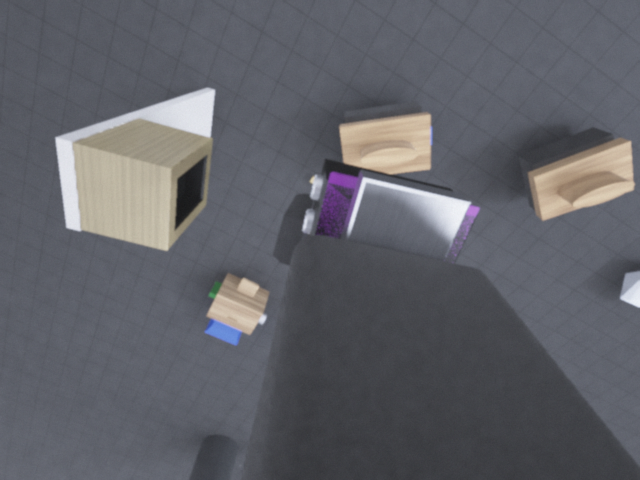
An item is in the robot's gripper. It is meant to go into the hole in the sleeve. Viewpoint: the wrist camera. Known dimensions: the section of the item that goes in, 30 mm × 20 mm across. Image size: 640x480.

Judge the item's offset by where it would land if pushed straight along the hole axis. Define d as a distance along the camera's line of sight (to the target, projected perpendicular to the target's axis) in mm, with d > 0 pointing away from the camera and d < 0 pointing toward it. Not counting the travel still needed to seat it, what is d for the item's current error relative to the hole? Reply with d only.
-15
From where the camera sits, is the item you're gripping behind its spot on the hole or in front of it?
In front
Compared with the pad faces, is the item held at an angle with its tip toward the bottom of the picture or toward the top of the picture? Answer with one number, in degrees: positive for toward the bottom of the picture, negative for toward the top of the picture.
-4
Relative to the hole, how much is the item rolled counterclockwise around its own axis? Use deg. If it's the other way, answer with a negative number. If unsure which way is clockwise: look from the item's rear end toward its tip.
-4
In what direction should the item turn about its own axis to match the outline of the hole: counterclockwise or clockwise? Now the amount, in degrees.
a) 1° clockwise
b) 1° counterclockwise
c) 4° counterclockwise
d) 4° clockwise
c
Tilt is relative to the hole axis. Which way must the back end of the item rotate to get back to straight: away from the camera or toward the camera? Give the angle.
Away from the camera, 3°
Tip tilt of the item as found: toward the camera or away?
As found, the tip is tilted 3° away from the camera.
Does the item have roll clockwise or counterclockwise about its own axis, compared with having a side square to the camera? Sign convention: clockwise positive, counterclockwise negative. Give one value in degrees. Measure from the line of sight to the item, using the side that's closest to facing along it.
-24
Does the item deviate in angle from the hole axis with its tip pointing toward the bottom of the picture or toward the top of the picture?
up
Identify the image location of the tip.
(285, 222)
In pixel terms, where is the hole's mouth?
(192, 190)
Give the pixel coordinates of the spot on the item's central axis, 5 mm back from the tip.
(296, 226)
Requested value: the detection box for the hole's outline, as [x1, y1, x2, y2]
[175, 156, 206, 228]
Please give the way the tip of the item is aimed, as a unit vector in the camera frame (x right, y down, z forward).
[-0.95, -0.31, -0.02]
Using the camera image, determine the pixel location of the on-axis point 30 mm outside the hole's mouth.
(257, 207)
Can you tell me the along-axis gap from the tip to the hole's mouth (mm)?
44 mm
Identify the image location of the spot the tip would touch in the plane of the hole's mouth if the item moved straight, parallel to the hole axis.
(178, 195)
